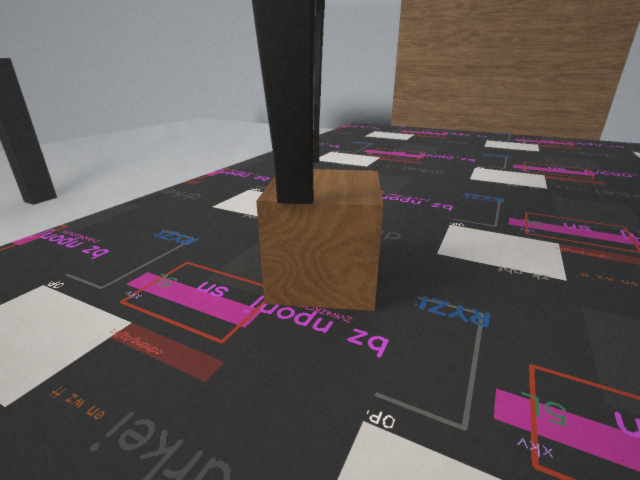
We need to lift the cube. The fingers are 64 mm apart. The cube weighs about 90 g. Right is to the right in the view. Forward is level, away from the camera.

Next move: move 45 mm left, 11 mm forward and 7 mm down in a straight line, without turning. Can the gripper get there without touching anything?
No.
